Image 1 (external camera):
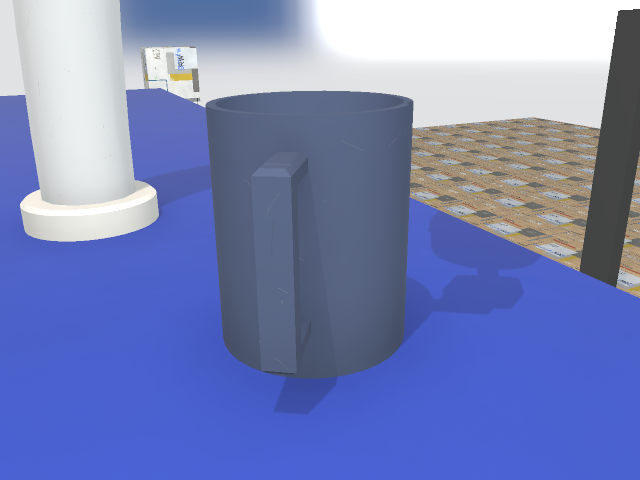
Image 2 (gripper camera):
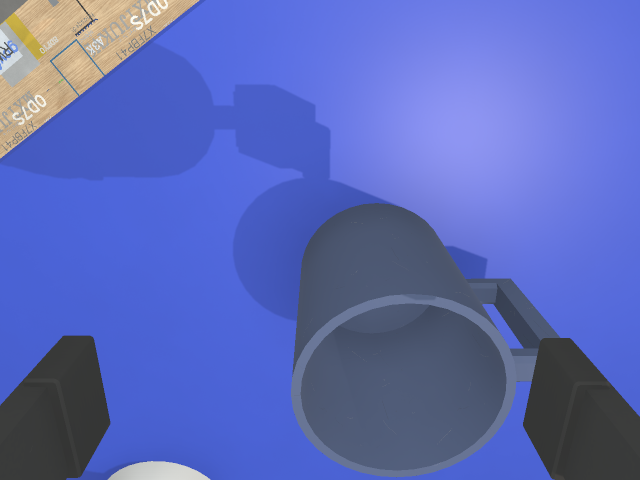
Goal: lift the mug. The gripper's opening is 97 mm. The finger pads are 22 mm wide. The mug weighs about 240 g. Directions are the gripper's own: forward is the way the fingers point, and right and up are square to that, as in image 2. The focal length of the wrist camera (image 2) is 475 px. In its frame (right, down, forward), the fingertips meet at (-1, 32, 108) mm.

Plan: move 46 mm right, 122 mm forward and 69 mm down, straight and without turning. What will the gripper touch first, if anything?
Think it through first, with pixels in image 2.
Path of the gripper's tip: (317, 382) to (406, 339)
Height above the table: 150 mm to 27 mm
After 60 mm, a finger hits the mug at (508, 384).
Answer: The mug
